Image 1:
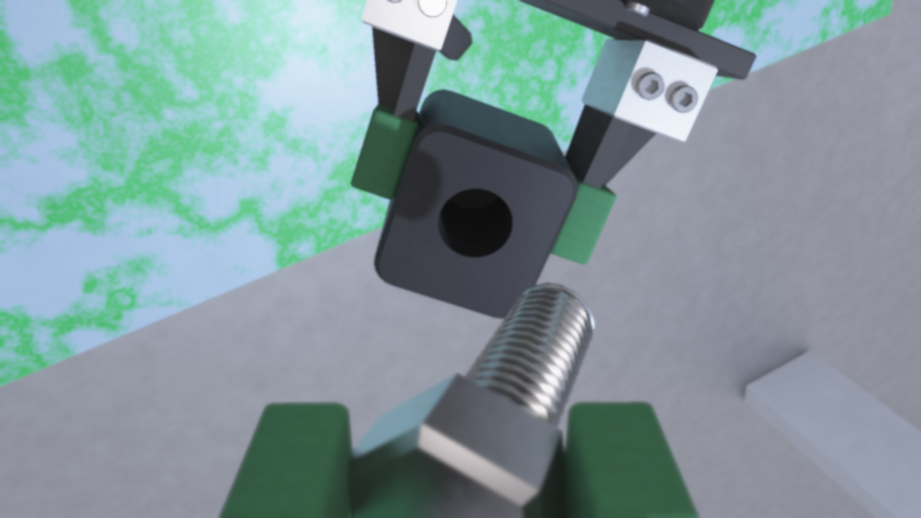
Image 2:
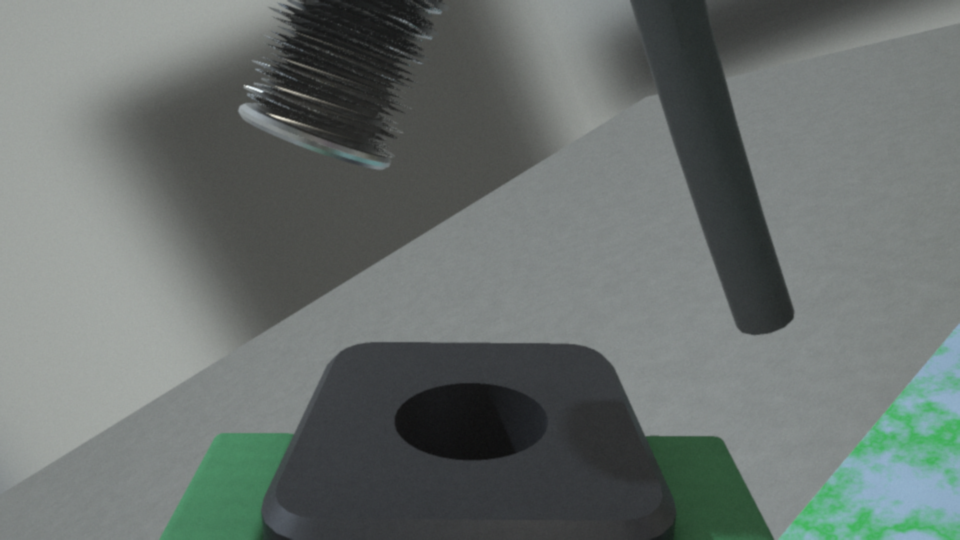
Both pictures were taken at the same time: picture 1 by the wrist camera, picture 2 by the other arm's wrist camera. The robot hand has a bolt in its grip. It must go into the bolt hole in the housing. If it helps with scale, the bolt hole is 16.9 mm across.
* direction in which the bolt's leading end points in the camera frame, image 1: [0.36, -0.36, 0.86]
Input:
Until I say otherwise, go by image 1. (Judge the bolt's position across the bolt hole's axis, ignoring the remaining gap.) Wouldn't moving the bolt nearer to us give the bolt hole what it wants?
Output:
Yes
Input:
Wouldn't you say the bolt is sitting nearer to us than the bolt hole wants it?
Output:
No
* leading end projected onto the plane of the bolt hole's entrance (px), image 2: (330, 407)
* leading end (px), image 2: (315, 142)
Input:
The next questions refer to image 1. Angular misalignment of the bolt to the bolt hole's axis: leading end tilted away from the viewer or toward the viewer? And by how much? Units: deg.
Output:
away, 7°
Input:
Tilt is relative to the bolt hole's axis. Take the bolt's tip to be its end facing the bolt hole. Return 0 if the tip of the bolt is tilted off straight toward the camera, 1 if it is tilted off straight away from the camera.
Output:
1
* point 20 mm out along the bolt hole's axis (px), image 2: (473, 241)
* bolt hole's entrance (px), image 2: (471, 417)
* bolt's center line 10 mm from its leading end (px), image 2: (348, 45)
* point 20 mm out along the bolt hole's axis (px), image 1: (477, 262)
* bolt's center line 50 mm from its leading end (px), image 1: (459, 497)
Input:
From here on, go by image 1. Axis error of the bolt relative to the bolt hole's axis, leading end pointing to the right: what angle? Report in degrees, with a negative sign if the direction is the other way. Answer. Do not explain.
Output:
20
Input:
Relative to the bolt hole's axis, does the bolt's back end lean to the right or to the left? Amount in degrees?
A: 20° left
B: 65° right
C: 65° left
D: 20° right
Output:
A
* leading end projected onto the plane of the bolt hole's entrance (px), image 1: (536, 253)
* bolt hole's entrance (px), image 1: (475, 223)
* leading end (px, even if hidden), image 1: (553, 319)
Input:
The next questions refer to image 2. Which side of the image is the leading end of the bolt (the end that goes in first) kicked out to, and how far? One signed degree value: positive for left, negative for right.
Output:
21°
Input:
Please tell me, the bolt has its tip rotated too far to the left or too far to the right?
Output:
Too far to the left.
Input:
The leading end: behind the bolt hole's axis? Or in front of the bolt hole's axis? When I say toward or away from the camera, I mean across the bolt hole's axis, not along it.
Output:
behind
